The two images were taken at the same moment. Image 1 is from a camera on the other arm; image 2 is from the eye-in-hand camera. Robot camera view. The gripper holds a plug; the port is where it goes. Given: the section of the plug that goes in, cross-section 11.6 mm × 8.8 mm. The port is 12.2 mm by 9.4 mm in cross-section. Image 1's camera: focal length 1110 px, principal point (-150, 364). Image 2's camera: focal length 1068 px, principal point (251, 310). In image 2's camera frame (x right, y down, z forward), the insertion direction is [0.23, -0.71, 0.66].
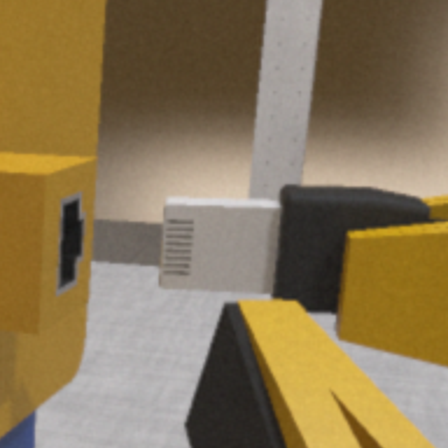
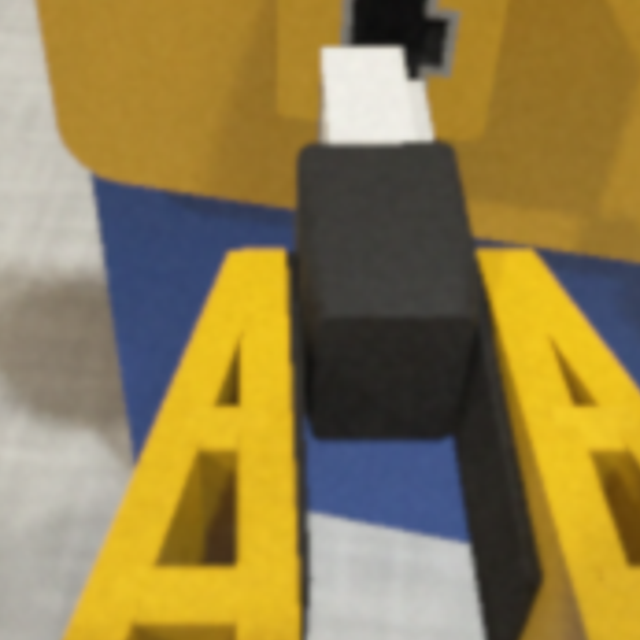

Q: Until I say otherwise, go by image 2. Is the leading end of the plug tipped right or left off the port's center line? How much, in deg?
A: Left, 13°
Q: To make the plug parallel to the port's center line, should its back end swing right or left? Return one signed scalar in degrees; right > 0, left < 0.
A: -13
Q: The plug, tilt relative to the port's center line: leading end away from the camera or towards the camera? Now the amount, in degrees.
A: Away, 3°
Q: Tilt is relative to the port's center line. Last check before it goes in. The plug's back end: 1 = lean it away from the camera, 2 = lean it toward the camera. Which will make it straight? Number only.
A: 1
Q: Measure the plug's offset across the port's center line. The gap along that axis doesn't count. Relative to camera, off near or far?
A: Near
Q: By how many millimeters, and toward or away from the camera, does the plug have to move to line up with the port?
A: 1.4 mm away from the camera.
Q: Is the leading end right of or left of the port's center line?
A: Left
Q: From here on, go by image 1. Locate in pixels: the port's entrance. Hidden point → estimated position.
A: (69, 243)
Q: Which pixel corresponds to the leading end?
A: (161, 242)
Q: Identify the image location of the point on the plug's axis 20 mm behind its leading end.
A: (317, 248)
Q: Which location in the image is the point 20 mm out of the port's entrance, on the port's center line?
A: (209, 256)
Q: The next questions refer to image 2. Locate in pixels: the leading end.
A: (356, 103)
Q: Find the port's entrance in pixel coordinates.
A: (386, 36)
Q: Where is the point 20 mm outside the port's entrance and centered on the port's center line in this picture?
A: (351, 163)
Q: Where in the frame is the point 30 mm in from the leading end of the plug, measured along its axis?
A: (385, 360)
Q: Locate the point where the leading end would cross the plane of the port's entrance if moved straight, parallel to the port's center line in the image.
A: (380, 22)
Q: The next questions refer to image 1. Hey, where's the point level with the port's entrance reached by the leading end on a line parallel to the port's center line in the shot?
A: (68, 233)
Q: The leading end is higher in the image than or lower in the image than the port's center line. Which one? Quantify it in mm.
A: Higher, 1.3 mm
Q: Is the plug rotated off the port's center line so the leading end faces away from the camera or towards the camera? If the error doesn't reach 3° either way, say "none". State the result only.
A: Towards
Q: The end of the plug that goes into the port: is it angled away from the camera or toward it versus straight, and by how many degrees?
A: Toward the camera, 13°
